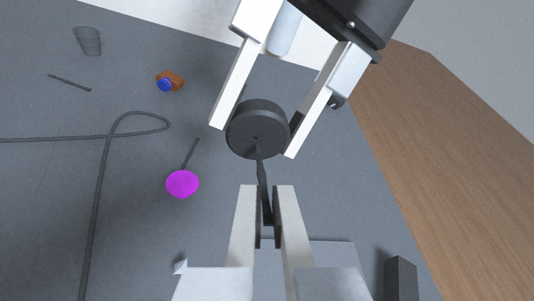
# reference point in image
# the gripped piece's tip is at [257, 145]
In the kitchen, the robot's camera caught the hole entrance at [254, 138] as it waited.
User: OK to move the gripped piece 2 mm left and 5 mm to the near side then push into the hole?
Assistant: No. Tilt the gripped piece's rear end 4° left, pivoting on its tip. Roll it 14° clockwise, as seen from its rear end. Then make that move, and guide it straight in.

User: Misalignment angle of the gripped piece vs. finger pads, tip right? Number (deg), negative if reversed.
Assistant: -7

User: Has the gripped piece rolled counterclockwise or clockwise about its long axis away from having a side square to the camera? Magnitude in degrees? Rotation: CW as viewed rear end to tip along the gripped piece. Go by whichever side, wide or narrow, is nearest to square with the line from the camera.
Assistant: Hard to tell from this view: probably between 74° clockwise and 15° clockwise. A closer look or another angle would help.

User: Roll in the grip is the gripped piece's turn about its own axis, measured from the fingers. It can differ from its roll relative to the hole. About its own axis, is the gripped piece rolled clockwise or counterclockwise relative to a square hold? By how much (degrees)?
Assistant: Hard to tell from this view: probably between 26° clockwise and 33° counterclockwise. I'd look again from closer, or from another side.
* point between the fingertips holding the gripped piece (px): [266, 195]
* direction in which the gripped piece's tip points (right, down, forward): [-0.14, -0.69, 0.71]
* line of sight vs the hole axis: 40°
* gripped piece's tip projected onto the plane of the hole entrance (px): [256, 143]
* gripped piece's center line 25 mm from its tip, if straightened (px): [258, 172]
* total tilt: 4°
